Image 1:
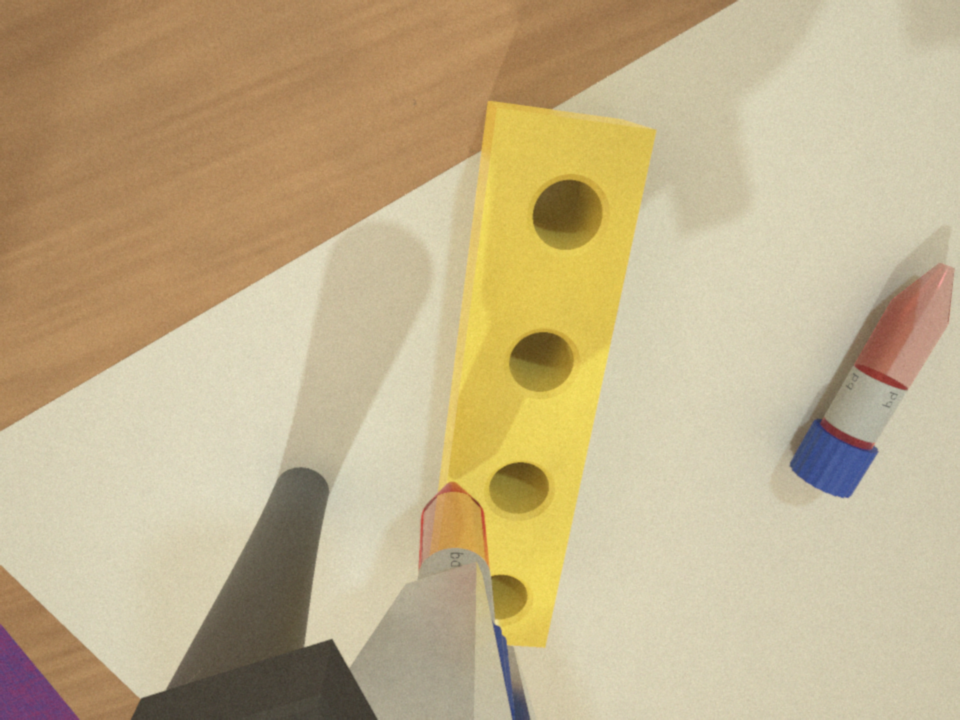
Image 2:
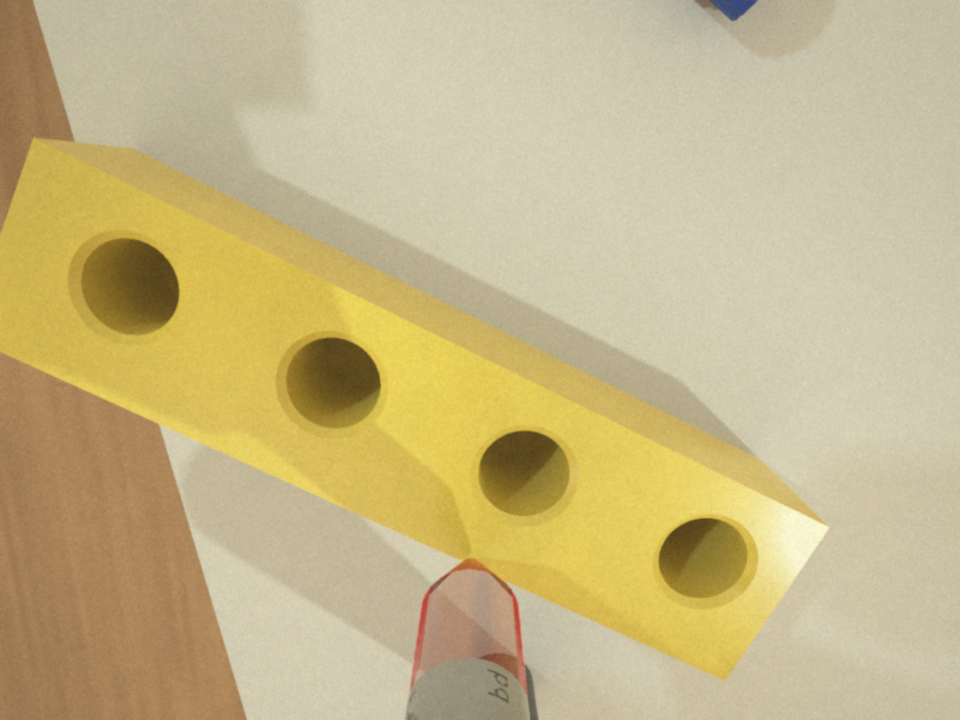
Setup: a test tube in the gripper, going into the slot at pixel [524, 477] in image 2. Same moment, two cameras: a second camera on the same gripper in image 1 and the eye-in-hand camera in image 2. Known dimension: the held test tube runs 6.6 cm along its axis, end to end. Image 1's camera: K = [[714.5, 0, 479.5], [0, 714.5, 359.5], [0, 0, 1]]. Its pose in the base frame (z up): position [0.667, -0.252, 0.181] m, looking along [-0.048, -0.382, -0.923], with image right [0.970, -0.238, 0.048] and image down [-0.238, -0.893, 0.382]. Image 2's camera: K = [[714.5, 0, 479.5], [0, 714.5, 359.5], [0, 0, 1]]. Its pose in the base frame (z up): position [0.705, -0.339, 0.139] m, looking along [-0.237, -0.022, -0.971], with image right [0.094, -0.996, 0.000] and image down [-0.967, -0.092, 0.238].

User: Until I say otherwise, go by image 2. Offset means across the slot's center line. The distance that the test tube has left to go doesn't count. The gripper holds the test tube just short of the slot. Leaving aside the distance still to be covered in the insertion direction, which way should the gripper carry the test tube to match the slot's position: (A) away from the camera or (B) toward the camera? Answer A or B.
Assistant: B
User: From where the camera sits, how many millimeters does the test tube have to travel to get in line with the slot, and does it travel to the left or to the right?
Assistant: 9 mm, to the right
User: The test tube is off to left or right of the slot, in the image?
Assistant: Left
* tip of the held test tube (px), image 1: (452, 487)
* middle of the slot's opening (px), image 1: (519, 491)
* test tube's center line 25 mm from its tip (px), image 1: (453, 553)
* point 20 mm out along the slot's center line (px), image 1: (528, 541)
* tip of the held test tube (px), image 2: (471, 567)
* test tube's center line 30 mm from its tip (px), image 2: (468, 695)
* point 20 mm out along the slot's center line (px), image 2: (533, 535)
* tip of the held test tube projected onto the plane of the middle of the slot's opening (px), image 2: (471, 558)
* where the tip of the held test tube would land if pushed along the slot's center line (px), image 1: (452, 481)
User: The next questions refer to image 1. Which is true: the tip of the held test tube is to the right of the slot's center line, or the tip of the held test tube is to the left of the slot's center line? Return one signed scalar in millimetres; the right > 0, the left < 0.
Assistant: -16
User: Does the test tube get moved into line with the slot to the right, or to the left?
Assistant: right
